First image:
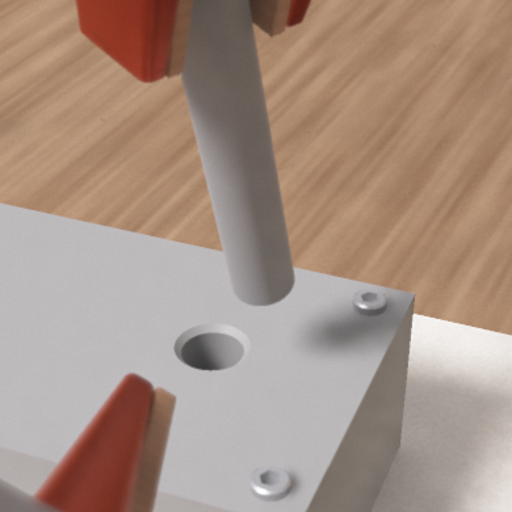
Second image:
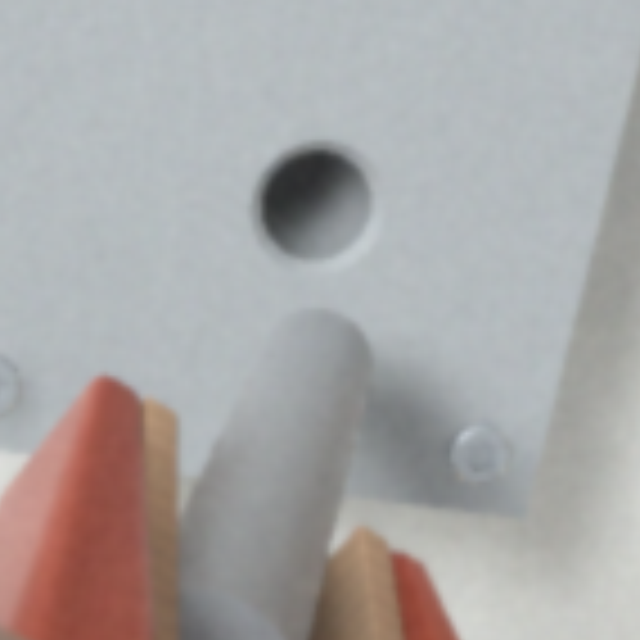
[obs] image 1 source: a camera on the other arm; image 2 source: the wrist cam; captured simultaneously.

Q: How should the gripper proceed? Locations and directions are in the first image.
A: Swing the gripped round peg's rear end 8 degrees right and 15 degrees to the far side, pivoting on its tip. Move the gripped round peg 7.1 mm left and 4.5 mm to the far side. Then guide it straight in.
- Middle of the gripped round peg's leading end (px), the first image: (263, 281)
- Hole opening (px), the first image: (212, 346)
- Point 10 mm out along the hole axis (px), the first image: (209, 288)
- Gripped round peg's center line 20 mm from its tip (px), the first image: (240, 170)
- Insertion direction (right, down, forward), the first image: [-0.02, 0.74, 0.67]
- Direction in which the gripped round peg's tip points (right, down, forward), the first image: [0.10, 0.53, 0.84]
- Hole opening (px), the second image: (318, 208)
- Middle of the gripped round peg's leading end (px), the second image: (316, 364)
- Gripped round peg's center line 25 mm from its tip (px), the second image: (280, 465)
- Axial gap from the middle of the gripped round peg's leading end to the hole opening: 14.1 mm
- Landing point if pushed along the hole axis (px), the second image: (281, 307)
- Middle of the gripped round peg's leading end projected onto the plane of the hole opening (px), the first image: (263, 365)
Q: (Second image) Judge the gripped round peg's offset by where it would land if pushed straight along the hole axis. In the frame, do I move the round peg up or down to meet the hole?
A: up
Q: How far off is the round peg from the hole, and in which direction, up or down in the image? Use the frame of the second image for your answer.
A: 8.0 mm down
